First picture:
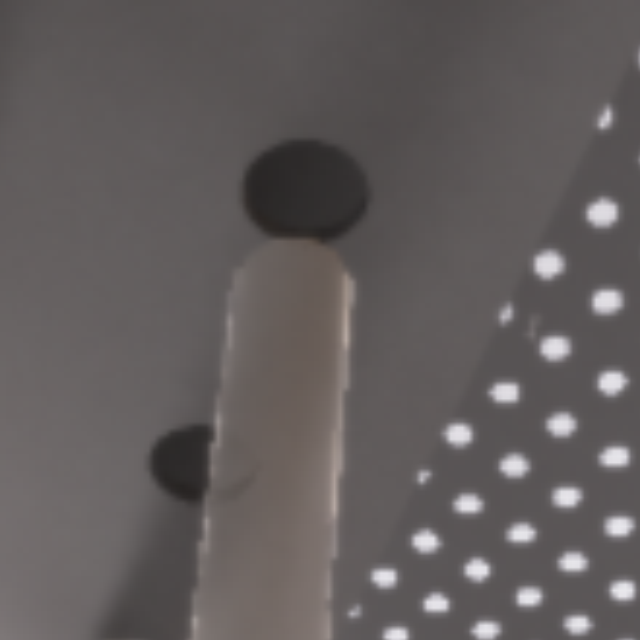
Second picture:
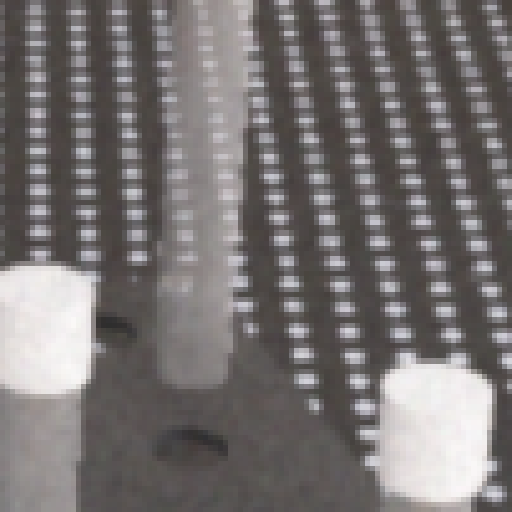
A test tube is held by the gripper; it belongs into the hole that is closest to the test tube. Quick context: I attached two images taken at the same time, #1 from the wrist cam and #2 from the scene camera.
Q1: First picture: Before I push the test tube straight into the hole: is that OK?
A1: Yes. It's lined up and straight, so guide it straight in.
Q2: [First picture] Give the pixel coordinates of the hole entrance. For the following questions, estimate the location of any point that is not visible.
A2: [304, 194]
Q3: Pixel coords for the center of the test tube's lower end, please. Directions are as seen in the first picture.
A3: [292, 281]
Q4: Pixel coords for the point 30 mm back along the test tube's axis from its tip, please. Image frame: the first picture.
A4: [266, 556]
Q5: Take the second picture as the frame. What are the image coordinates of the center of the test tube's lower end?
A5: [190, 374]
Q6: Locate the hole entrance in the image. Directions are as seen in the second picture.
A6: [188, 447]
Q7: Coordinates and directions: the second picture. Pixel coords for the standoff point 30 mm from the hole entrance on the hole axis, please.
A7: [200, 241]
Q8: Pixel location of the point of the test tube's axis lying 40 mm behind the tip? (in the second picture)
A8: [208, 89]
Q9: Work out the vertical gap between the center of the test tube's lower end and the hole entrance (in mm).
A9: 11.0 mm
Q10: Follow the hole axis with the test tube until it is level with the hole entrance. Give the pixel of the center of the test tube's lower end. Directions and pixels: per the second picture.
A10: [186, 448]
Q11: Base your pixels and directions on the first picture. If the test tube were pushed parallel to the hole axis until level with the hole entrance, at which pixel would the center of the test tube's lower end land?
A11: [301, 193]
